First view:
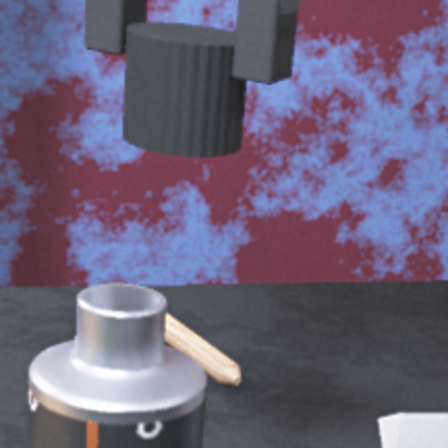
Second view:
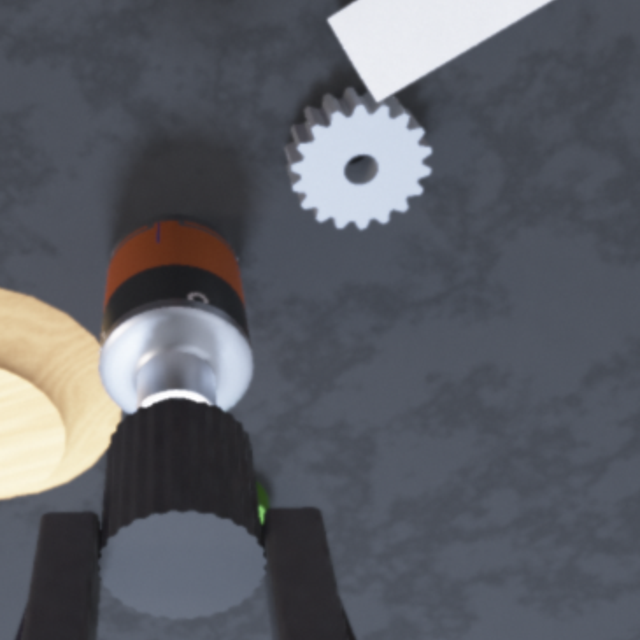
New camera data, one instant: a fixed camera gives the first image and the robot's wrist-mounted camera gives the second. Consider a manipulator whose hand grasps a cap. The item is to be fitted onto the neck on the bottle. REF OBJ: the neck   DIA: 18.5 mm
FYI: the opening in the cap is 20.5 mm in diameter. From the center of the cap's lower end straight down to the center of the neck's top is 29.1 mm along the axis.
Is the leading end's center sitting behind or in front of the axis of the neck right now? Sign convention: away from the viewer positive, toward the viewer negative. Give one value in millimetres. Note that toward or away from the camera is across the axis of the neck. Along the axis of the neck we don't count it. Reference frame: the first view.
19

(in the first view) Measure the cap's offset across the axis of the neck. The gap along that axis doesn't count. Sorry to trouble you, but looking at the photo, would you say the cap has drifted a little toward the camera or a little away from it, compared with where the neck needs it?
away
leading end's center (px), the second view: (179, 451)
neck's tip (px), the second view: (176, 421)
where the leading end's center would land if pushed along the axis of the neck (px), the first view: (174, 270)
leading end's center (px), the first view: (182, 141)

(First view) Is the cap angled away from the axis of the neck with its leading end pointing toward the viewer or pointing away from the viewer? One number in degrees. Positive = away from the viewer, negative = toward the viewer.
0
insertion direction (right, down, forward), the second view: [0.00, -0.48, 0.87]
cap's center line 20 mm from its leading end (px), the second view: (181, 552)
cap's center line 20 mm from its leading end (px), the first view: (188, 46)
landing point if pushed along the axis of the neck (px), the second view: (176, 343)
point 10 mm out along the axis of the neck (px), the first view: (124, 252)
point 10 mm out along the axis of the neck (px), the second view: (177, 456)
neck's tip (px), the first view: (122, 298)
